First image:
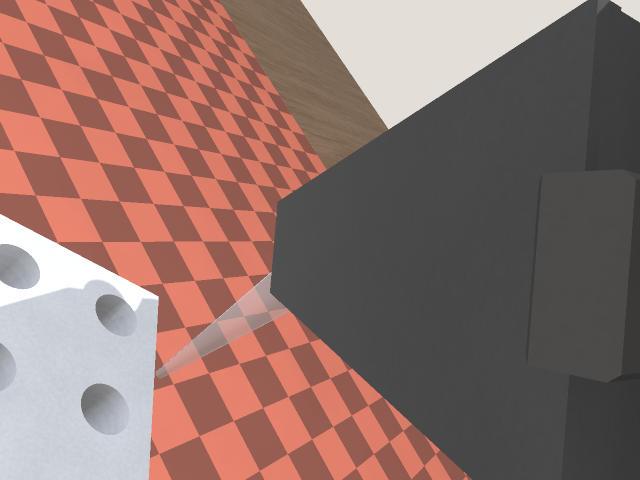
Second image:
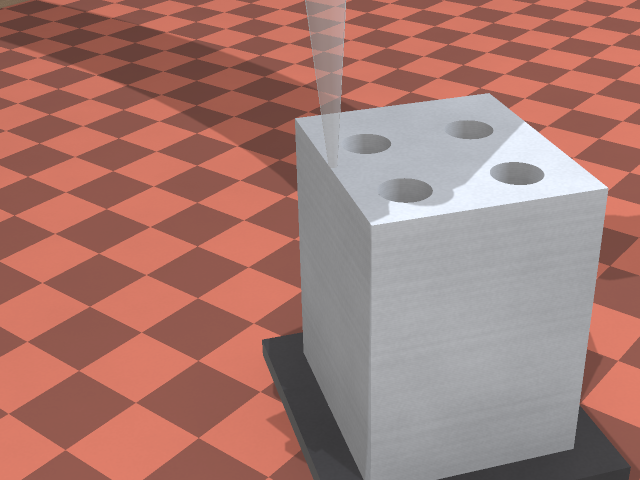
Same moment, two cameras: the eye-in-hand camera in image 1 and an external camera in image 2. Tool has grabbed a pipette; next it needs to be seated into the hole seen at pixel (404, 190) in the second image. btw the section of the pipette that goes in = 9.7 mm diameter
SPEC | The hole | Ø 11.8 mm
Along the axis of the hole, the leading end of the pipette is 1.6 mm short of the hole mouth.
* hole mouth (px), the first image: (116, 315)
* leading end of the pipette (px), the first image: (159, 374)
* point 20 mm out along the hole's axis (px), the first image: (170, 269)
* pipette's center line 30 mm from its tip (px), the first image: (247, 314)
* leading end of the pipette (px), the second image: (333, 166)
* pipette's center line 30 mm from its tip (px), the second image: (327, 31)
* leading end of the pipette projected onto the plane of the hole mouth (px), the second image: (333, 172)
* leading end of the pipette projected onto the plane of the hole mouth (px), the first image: (154, 377)

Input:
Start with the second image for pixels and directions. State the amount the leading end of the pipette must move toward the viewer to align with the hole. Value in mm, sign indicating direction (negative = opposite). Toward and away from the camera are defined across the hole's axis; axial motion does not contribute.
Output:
9

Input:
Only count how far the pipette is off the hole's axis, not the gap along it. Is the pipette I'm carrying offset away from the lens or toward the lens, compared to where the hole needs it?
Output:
It's offset away from the lens.

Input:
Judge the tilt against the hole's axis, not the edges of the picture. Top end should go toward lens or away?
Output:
toward

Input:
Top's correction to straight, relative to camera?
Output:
3° toward the camera.

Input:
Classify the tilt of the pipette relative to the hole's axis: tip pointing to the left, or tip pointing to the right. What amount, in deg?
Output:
right, 2°

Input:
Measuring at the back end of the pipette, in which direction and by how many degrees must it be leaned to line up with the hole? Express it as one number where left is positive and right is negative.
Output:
-2°

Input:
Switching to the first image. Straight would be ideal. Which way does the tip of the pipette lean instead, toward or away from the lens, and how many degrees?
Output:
Away from the lens, 2°

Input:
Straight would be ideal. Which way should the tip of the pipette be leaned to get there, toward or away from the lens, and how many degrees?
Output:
Toward the lens, 2°
